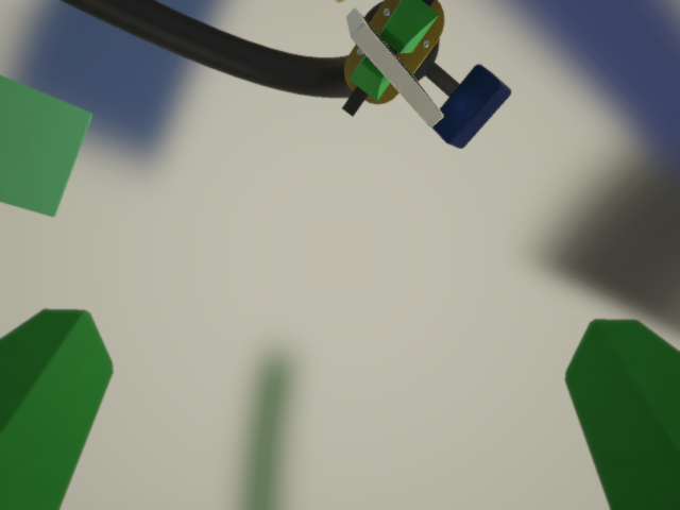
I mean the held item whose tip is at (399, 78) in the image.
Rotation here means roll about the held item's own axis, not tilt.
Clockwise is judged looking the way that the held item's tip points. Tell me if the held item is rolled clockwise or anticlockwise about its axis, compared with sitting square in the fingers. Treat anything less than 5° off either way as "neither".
anticlockwise
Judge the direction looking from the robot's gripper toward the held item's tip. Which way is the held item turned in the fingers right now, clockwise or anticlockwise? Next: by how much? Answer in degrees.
anticlockwise, 12°
